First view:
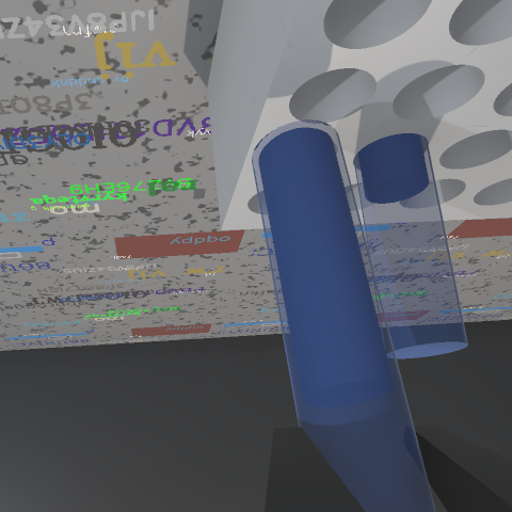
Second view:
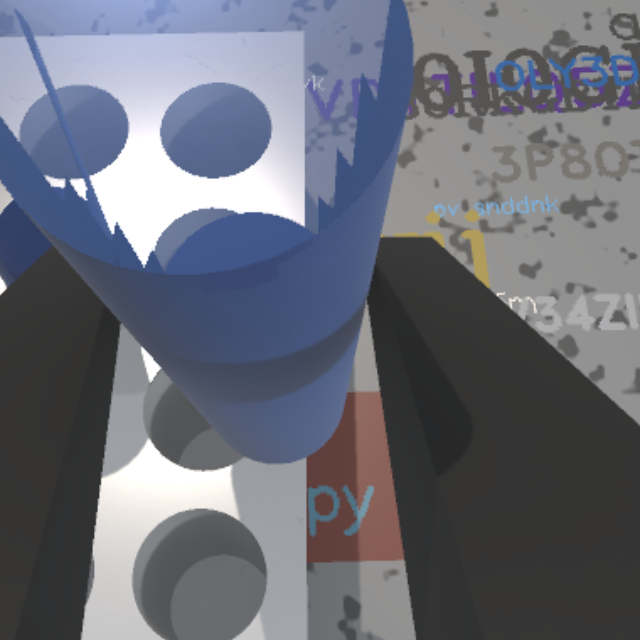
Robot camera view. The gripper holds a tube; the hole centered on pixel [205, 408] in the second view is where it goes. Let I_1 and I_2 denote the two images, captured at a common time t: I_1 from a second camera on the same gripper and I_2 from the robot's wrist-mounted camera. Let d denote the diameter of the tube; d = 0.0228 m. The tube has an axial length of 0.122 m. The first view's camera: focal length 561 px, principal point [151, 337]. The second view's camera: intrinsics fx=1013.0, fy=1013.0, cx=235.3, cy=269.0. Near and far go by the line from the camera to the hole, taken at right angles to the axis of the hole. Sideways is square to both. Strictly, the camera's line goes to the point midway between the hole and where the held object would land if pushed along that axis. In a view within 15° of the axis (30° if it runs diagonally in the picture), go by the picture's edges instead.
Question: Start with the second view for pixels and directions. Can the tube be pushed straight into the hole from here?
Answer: No. Swing the tube's back end 2 degrees right and 9 degrees away from the camera, pivoting on its tip. Move the tube 12.5 mm left and 5.6 mm away from the camera. Then slide it straight in.
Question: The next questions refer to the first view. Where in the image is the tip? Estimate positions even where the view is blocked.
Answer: [294, 149]
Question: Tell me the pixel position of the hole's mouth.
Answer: [331, 97]
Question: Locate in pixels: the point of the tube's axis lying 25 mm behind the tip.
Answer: [311, 229]
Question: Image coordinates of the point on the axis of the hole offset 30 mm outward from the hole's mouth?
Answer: [347, 196]
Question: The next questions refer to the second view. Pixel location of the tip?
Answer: [276, 395]
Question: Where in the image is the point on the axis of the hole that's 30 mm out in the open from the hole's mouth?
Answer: [188, 354]
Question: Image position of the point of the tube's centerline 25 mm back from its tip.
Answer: [269, 370]
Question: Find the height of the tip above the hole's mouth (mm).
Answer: 17.2 mm
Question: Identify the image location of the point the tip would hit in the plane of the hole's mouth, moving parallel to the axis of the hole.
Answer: [278, 423]
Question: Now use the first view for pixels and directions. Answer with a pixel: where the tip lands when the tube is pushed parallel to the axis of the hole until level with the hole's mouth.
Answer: [286, 92]
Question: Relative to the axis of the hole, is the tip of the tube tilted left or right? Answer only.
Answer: left
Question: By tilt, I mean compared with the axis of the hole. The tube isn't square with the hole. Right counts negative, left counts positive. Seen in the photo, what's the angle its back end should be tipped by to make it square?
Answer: 4°
